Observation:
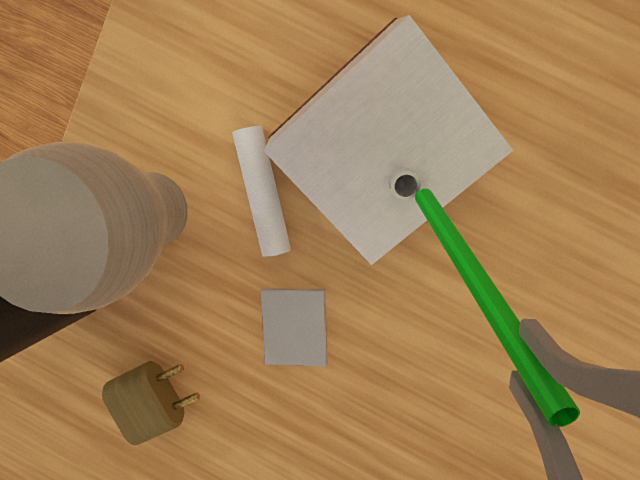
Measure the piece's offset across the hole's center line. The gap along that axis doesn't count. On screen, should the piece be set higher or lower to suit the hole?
higher
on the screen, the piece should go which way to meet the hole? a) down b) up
b
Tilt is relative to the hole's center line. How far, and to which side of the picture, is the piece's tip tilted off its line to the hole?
6.7° to the left
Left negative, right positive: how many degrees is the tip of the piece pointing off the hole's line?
-6.7°
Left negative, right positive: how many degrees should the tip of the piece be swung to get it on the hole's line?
6.7°
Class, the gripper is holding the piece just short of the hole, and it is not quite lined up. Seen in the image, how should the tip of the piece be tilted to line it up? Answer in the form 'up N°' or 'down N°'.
down 12.1°
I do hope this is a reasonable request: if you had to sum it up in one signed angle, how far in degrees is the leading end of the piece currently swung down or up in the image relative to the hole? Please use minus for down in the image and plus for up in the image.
+12.1°
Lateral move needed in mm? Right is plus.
-7.5 mm
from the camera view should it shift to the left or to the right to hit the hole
to the left
